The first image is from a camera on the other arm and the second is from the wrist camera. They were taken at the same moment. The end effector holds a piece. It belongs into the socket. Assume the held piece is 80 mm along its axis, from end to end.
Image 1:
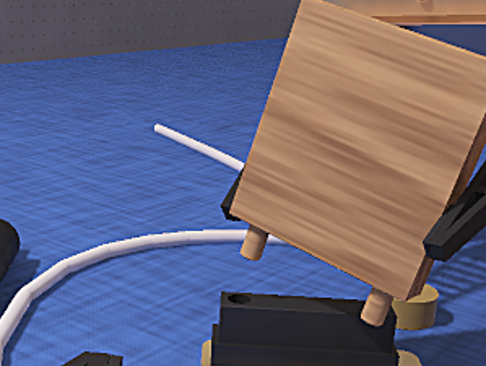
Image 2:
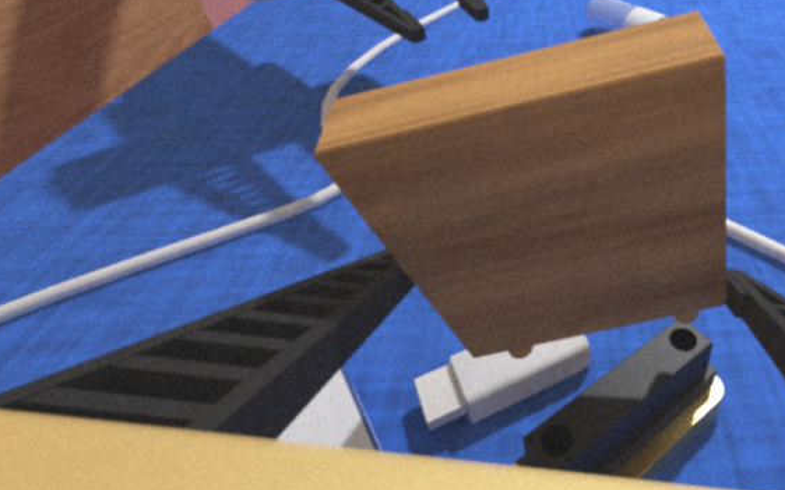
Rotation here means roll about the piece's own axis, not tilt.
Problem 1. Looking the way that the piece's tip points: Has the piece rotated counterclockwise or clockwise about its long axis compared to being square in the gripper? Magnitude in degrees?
11 deg counterclockwise

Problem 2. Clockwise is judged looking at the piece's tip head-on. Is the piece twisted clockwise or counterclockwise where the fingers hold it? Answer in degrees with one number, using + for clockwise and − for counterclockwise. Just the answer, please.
11

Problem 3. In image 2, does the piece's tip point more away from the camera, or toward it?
Away

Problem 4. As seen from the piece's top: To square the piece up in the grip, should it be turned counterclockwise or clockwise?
Clockwise
